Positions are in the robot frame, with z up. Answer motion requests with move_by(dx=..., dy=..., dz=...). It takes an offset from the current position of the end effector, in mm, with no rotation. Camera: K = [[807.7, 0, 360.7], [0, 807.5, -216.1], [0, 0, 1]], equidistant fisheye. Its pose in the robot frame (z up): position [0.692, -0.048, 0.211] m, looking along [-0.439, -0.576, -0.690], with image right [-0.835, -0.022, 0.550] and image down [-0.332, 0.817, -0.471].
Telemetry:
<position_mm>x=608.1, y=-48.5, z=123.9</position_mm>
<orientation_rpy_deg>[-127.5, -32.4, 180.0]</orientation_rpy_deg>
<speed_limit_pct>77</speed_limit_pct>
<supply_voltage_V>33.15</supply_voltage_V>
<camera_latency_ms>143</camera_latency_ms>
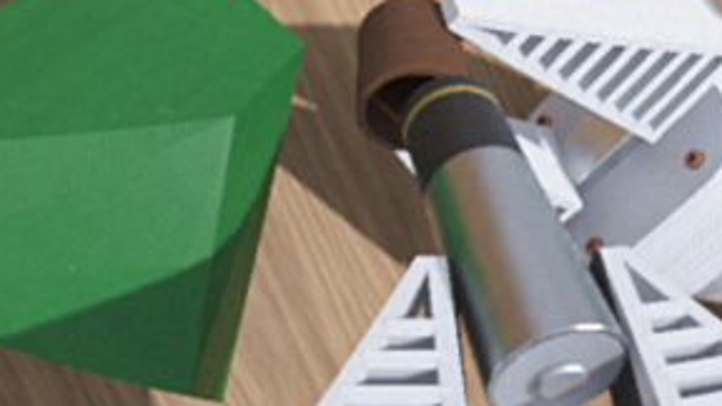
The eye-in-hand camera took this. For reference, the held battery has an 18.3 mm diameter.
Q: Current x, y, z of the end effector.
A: x=608.1, y=-48.5, z=123.9

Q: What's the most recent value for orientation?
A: [-127.5, -32.4, 180.0]

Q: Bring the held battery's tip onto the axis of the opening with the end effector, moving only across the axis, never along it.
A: move_by(dx=3.3, dy=2.3, dz=-5.7)

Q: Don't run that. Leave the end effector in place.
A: move_by(dx=0.0, dy=0.0, dz=0.0)
